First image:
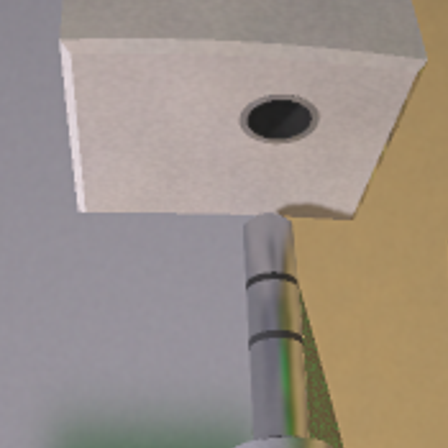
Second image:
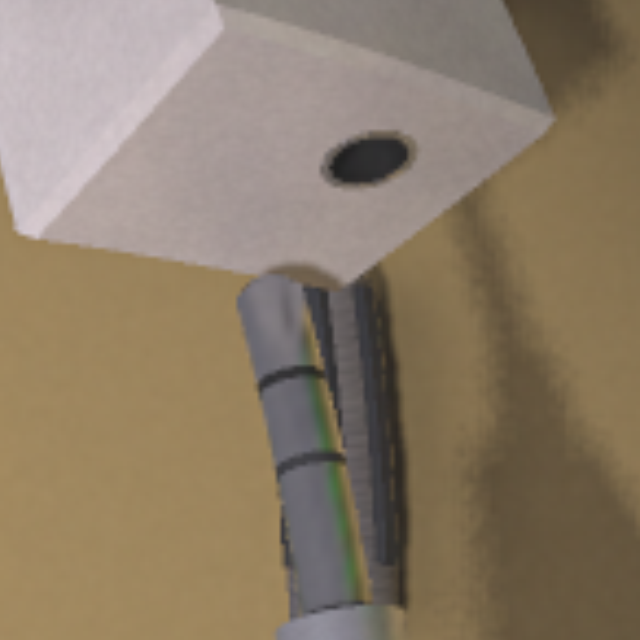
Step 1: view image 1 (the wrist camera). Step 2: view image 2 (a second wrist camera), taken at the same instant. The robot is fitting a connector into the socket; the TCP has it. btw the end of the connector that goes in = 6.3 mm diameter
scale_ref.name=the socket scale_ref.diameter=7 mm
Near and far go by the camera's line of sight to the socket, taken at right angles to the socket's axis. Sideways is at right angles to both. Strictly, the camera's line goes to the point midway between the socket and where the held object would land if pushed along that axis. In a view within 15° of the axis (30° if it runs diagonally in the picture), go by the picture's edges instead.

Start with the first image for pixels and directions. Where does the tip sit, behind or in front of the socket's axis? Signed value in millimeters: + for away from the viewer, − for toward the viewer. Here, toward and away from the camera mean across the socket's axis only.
17.3
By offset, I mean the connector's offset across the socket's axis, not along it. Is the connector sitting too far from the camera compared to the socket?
Yes
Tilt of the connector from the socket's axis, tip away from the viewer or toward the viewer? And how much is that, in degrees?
0 degrees
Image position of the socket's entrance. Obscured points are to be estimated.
[279, 119]
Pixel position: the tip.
[267, 222]
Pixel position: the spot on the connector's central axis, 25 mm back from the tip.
[279, 409]
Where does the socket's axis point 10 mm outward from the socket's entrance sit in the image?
[287, 194]
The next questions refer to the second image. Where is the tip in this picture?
[266, 286]
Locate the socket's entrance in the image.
[369, 160]
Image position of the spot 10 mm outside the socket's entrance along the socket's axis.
[407, 273]
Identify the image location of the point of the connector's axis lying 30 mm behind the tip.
[339, 623]
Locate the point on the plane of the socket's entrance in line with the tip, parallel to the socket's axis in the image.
[260, 263]
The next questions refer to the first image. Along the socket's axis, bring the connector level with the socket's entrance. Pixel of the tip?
[266, 207]
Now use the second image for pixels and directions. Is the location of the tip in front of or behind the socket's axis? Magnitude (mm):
behind, 12.7 mm
